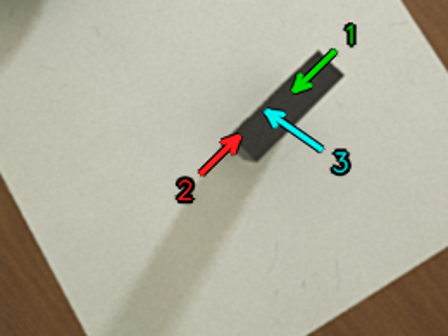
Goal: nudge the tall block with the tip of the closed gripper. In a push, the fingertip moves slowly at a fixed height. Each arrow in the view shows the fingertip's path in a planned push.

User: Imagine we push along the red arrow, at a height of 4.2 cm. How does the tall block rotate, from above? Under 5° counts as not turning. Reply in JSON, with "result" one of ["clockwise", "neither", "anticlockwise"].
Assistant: {"result": "neither"}
